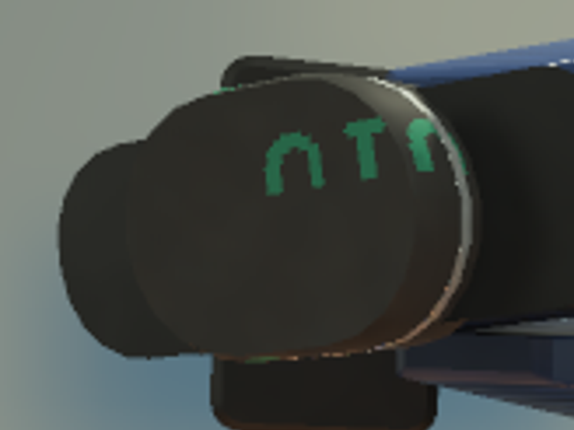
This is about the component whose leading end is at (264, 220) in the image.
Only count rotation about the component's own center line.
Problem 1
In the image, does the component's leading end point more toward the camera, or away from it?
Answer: Toward
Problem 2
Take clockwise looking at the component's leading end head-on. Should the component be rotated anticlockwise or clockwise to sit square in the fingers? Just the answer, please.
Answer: Clockwise
